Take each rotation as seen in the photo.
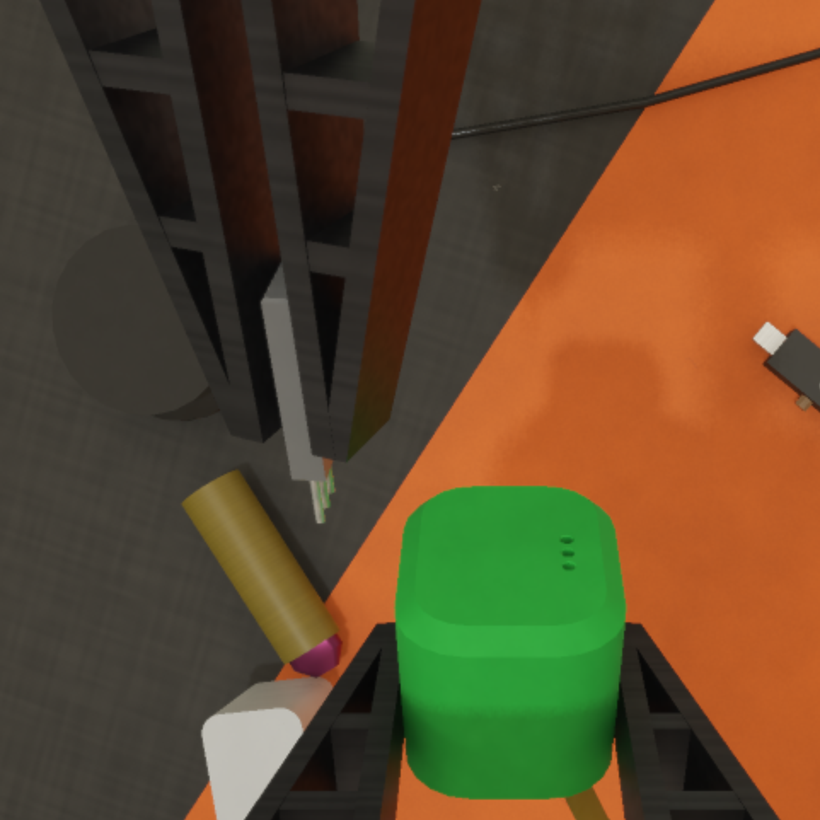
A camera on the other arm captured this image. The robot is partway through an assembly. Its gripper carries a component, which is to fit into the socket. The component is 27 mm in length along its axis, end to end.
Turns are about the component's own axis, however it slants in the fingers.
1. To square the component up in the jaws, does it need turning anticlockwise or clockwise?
Clockwise
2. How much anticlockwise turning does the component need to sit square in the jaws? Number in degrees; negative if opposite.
-17
